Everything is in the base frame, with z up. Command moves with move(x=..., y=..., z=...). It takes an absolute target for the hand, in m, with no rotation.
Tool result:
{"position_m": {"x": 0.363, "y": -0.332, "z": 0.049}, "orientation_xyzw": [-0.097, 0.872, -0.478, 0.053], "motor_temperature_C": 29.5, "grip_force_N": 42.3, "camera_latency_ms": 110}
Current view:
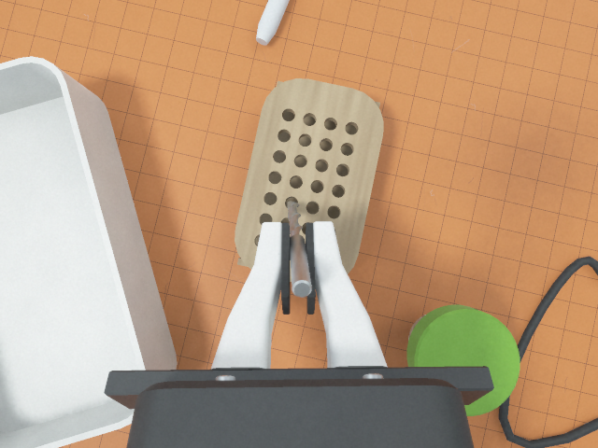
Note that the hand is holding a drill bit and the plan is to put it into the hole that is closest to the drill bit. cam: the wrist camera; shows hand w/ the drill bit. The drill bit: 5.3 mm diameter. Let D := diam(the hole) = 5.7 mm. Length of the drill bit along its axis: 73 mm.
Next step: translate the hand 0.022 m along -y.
move(x=0.363, y=-0.354, z=0.049)
